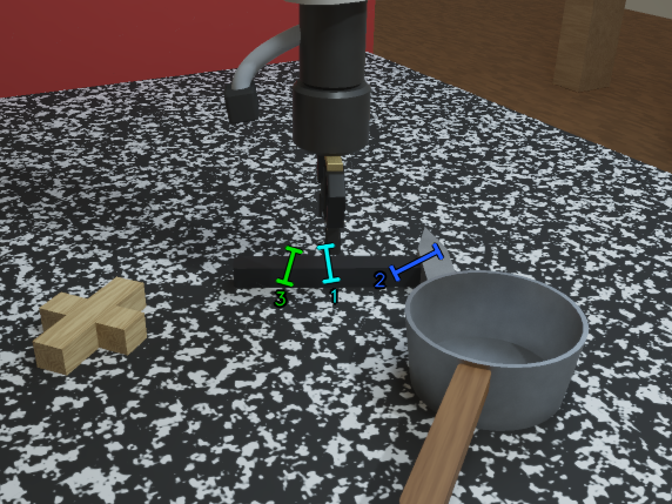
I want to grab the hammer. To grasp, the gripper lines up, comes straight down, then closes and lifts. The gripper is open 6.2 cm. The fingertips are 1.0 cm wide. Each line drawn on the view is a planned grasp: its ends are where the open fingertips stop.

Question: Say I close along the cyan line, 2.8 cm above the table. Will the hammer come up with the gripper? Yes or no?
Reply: No
